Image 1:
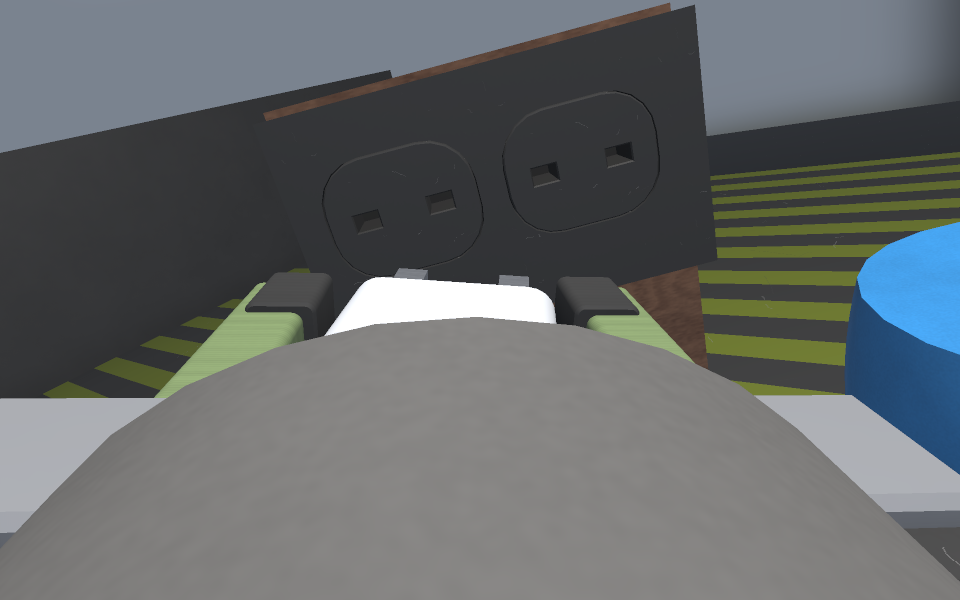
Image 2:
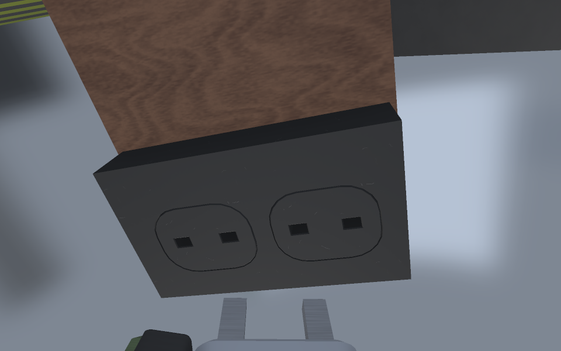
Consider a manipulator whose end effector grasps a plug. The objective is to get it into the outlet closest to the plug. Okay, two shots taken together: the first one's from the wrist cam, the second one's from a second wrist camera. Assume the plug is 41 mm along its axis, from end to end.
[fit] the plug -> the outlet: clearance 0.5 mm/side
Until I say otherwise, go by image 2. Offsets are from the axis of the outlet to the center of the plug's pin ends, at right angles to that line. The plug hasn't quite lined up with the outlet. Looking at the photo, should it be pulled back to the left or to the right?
It should be pulled back to the right.
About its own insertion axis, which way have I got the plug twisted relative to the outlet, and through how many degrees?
Clockwise, through 16 degrees.
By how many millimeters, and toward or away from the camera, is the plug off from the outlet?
5.7 mm toward the camera.
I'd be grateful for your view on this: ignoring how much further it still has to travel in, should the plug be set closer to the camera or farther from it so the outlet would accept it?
farther
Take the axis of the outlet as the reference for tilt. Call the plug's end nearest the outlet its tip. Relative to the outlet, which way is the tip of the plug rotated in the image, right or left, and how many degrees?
Left, 9 degrees
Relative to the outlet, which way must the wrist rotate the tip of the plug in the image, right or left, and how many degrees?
Right, 9 degrees
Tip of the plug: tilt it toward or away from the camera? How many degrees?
Toward, 3°
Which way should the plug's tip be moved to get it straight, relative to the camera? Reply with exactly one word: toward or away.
toward
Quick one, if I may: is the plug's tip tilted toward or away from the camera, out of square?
Away
